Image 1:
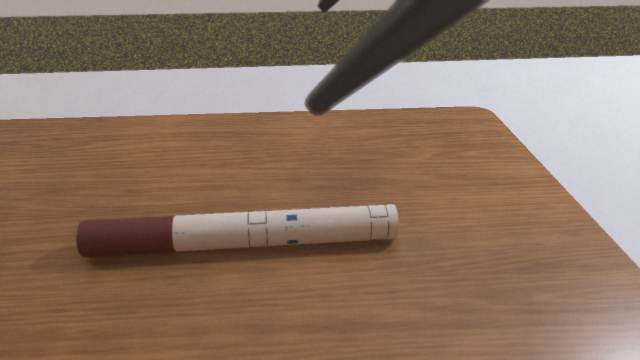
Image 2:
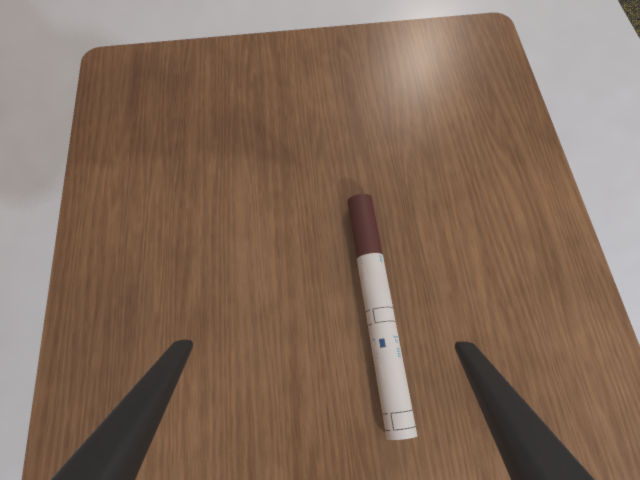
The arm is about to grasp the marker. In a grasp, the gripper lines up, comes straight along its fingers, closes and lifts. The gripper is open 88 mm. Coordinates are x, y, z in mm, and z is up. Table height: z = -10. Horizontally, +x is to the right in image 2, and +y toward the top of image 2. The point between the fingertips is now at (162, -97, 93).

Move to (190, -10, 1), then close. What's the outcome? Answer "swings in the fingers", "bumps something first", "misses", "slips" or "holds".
holds

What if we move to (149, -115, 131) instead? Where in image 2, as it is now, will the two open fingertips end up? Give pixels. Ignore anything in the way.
(77, 401) and (454, 404)

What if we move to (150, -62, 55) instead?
(199, 275) and (392, 276)

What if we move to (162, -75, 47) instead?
(228, 308) and (418, 309)

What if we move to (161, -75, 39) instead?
(228, 312) and (411, 313)

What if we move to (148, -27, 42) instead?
(210, 218) and (379, 218)

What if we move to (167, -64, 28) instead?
(247, 295) and (417, 295)

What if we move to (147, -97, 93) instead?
(146, 344) and (408, 345)

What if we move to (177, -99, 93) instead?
(235, 352) and (500, 353)
